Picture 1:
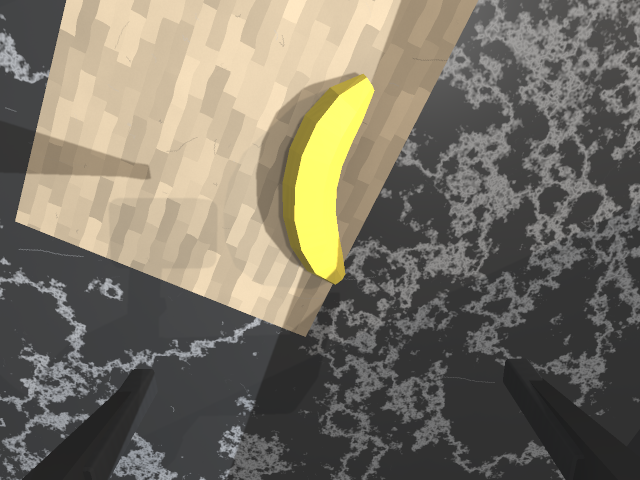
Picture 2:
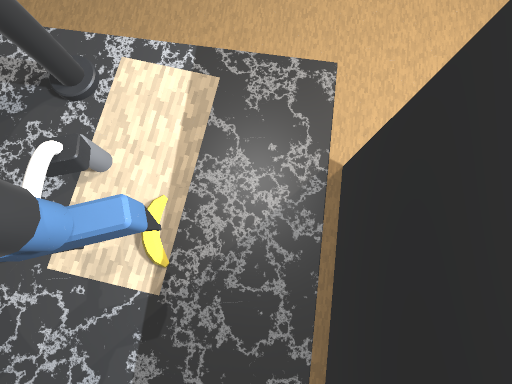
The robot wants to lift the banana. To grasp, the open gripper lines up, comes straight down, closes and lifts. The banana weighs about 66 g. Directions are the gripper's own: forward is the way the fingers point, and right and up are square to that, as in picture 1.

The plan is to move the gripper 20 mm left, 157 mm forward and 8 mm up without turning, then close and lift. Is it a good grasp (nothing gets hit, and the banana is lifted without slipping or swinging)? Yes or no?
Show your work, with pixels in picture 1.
Open fingertips: (216, 208) and (367, 203)
Their height above the table: 9 mm
Way in: clear.
The fingers overlap it by 19 mm from their tips.
Width at the pads: 33 mm
Once gripped, the pads press on it about 5° from head-on.
Weight: about 66 g
Center of mass: (319, 186), 14 mm horizontally from the middle of where it's gripped
The pads can hold that.
Answer: Yes
